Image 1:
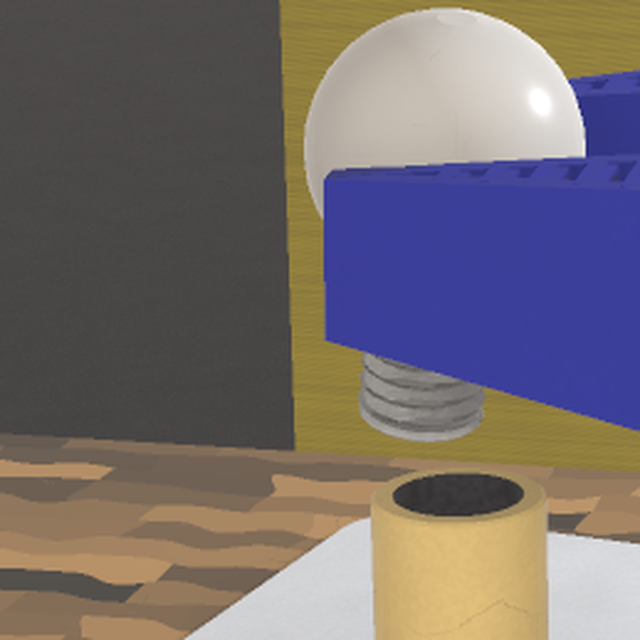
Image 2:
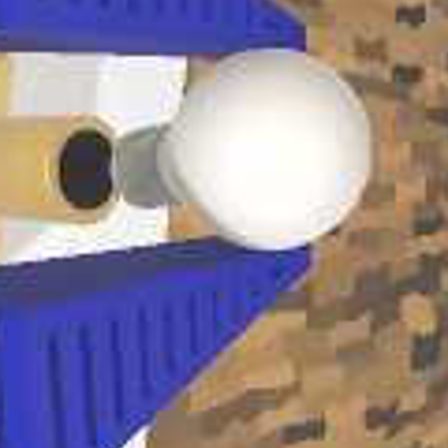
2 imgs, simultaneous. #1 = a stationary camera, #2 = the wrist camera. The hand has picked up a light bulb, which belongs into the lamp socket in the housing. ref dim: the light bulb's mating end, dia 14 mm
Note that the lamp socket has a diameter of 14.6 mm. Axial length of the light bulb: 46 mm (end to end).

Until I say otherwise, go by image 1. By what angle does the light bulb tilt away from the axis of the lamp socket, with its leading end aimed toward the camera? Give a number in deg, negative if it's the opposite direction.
-8.5
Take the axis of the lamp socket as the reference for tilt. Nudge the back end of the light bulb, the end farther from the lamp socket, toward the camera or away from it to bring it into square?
Away from it
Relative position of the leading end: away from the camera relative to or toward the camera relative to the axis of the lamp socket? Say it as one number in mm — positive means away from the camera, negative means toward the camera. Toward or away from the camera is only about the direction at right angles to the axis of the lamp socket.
0.9
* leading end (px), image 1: [420, 415]
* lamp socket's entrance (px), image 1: [458, 494]
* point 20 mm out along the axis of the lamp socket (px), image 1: [454, 320]
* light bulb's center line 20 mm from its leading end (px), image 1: [435, 248]
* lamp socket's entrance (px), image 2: [88, 170]
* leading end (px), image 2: [140, 169]
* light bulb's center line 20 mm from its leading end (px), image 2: [218, 157]
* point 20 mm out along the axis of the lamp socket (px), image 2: [172, 172]
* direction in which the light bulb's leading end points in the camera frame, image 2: [-0.76, 0.13, 0.64]
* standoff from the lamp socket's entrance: 8.9 mm
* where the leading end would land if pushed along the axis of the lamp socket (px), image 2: [105, 168]
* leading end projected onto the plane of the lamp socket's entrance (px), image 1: [422, 492]
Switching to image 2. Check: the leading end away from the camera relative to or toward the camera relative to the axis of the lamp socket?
away
